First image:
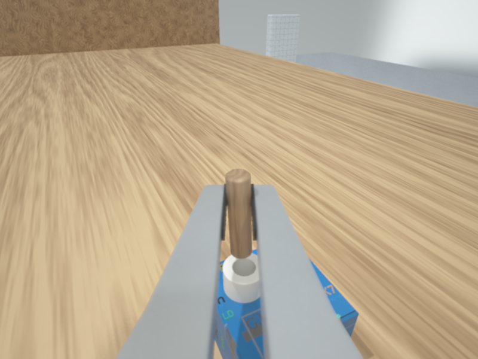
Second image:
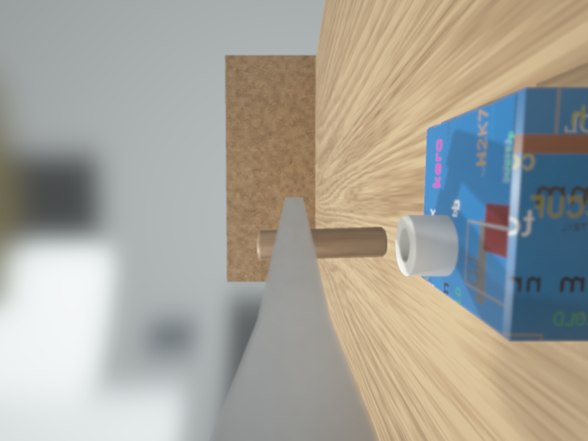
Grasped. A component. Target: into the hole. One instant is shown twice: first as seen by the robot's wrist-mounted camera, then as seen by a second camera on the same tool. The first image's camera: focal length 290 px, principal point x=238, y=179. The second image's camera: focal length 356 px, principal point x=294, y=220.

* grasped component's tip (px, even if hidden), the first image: x=241, y=252
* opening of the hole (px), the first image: x=244, y=266
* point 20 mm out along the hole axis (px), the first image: x=244, y=223
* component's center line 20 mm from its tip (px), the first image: x=239, y=207
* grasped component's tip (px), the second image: x=384, y=241
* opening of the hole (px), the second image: x=403, y=245
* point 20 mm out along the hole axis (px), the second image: x=323, y=245
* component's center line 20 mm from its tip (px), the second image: x=307, y=243
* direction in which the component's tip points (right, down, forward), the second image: [1.00, -0.03, -0.02]
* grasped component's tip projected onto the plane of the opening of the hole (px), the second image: x=400, y=241
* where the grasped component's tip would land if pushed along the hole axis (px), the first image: x=241, y=260
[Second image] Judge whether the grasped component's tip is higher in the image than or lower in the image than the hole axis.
higher
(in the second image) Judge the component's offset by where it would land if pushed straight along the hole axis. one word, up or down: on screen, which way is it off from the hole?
up
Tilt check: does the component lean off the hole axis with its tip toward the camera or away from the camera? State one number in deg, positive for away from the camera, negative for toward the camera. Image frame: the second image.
-1
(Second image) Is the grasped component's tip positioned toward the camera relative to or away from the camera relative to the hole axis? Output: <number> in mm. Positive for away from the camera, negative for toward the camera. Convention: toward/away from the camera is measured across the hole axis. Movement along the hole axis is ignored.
+3.0
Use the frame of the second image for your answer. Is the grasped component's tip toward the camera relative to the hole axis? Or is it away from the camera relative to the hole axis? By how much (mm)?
3.0 mm away
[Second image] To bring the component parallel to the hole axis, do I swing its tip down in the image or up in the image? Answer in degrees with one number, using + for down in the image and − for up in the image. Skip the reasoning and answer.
+2
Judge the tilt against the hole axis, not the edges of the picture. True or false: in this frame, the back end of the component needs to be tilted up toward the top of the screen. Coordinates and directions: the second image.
True
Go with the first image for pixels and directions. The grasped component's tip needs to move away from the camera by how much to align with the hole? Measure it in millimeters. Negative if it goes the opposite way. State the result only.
-2.9
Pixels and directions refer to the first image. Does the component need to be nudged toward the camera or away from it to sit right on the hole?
Toward it
